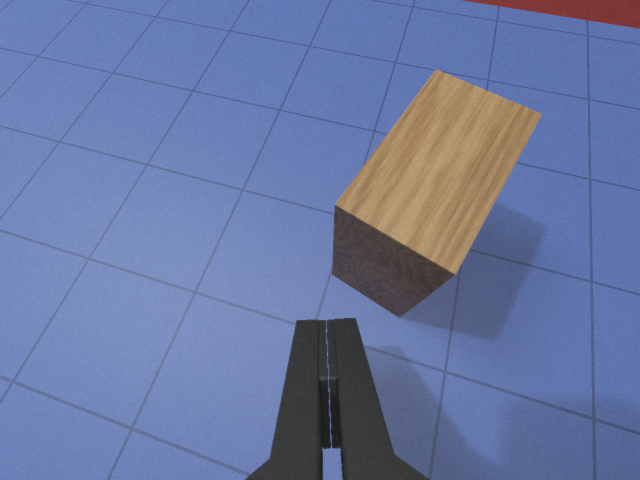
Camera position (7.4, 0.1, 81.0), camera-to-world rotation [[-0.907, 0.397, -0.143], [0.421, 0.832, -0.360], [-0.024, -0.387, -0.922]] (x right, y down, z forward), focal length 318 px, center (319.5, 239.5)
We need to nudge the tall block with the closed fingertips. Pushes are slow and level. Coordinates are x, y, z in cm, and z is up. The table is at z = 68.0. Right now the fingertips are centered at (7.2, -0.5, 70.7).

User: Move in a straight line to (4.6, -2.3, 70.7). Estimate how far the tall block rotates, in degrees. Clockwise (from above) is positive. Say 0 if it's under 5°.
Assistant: 0

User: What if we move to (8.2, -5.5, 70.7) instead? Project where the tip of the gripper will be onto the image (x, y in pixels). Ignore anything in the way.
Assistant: (241, 231)
